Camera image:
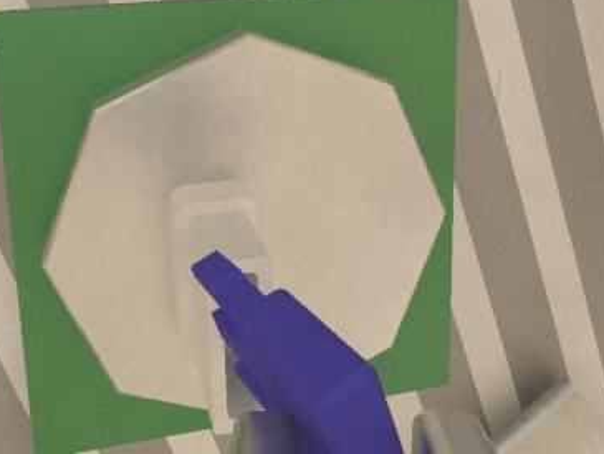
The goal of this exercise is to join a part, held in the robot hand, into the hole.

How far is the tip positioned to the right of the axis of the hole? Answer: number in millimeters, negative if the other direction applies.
-0.3
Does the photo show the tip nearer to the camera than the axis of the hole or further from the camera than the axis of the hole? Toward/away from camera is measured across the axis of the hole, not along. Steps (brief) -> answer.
Tip at [227, 314], hole at [242, 347]
Gap along the axis ≈ 4.3 mm
Pushed straight in, it lands at [221, 299]
Its miss has a component of 52.5 px nearer to the camera
Scale that way ≈ 6.14 px/mm
Offset = 52.5 / 6.14 = 8.6 mm
Answer: Nearer
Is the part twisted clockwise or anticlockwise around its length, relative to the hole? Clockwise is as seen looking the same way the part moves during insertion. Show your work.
Across its tip, its midline runs from [214, 323] to [240, 306]
Matched to the hole, that would run from [213, 319] to [241, 310]
So it's rolled about 19° anticlockwise
Answer: Anticlockwise
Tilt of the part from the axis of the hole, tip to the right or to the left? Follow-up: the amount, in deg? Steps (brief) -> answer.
Tip at [227, 314]
20 mm back along its center line: [306, 400]
If it were straight, that would be at [263, 408]
The difference has a component of 43.4 px to the right
At about 8.96 px/mm, that's 43.4 / 8.96 = 4.8 mm
Its rear end leans asin(4.8 / 20) = 14° that way, so its tip points to the left
Answer: 14° left
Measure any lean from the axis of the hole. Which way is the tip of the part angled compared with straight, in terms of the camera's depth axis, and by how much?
Toward the camera, 6°
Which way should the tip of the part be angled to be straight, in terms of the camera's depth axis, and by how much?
Away from the camera, 6°
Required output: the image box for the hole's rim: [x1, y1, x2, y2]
[221, 271, 262, 420]
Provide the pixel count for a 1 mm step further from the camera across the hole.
6.0
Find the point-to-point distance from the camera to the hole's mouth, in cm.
11.6 cm
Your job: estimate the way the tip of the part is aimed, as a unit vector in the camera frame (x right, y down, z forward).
[-0.46, -0.19, 0.87]
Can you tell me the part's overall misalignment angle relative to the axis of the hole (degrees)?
15
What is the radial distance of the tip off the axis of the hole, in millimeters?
8.5
